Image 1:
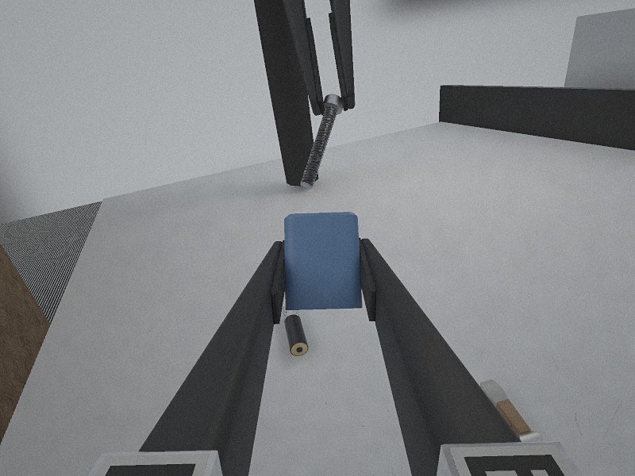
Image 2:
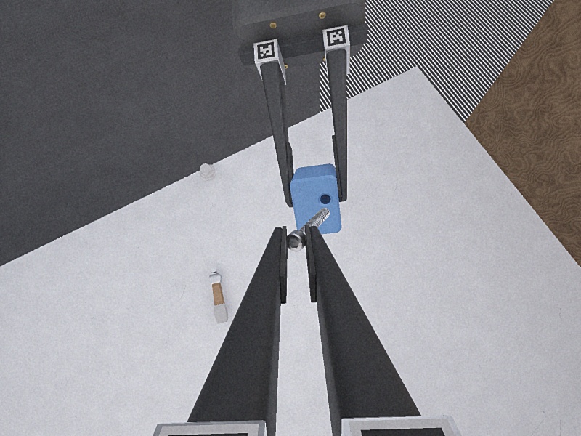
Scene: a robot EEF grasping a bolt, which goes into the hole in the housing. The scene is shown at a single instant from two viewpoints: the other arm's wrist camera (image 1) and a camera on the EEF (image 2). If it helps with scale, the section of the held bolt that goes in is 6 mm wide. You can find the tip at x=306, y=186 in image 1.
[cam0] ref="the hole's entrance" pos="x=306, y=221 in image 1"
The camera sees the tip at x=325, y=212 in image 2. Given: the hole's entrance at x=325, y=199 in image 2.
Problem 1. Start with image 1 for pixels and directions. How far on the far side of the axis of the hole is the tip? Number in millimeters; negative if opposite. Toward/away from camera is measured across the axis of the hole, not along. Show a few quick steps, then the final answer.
Image 1: tip at x=306, y=186, hole at x=306, y=221
Image 2: tip at x=325, y=212, hole at x=325, y=199
Let g be the gap along the axis, d the offset away from image 1's camera, and s the offset to the right in image 1
s ≈ 0.4 mm
In image 1 it looks 15.4 mm out along the axis: 0.97 g - 0.23 d = 15.4
In image 2 it looks 7.1 mm out along the axis: 0.3 g + 0.94 d + 0.16 s = 7.1
Solving: g = 16.4 mm, d = 2.2 mm
Answer: +2.2
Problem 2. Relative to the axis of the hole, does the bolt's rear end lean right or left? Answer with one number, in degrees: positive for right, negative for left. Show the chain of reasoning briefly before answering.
Tip at x=306, y=186
30 mm back along its center line: x=326, y=125
If it were straight, that would be at x=304, y=123
The difference has a component of 21.7 px right
At about 2.2 px/mm, that's 21.7 / 2.2 = 9.9 mm
Its rear end leans asin(9.9 / 30) = 19° that way, so its tip points left
Answer: +19
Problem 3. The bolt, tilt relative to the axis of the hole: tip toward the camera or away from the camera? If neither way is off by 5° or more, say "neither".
neither
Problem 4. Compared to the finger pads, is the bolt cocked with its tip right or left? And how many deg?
left, 25°
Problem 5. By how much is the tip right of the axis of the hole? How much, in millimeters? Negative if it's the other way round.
+0.4
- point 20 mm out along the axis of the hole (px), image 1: x=305, y=176
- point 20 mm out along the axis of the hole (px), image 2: x=325, y=210
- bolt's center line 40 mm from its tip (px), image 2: x=296, y=240
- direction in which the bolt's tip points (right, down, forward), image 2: [0.43, -0.35, 0.84]
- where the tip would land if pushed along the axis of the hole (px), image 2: x=325, y=203
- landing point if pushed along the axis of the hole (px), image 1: x=307, y=222
